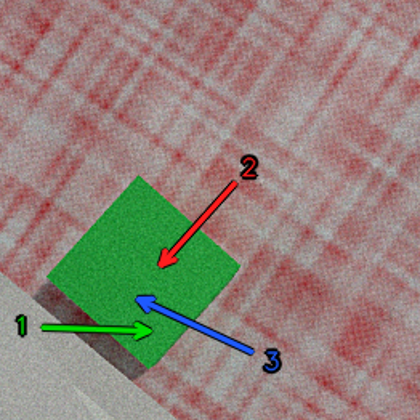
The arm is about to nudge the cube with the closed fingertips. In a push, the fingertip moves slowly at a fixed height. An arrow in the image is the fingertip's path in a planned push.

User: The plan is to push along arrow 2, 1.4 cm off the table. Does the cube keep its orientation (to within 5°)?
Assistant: Yes.
